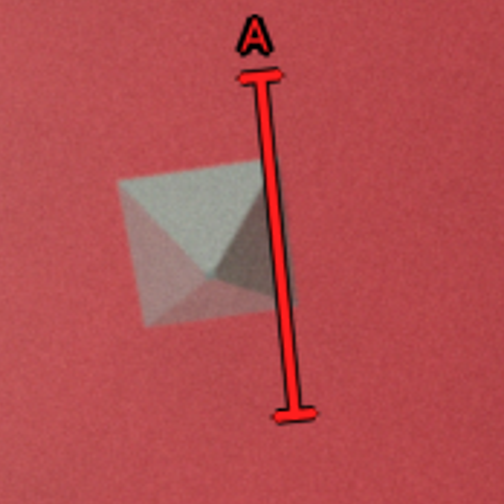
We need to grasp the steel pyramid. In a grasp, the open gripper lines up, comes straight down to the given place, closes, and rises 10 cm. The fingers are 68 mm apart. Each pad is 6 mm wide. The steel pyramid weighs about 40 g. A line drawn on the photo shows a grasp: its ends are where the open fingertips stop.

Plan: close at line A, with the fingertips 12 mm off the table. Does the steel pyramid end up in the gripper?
No
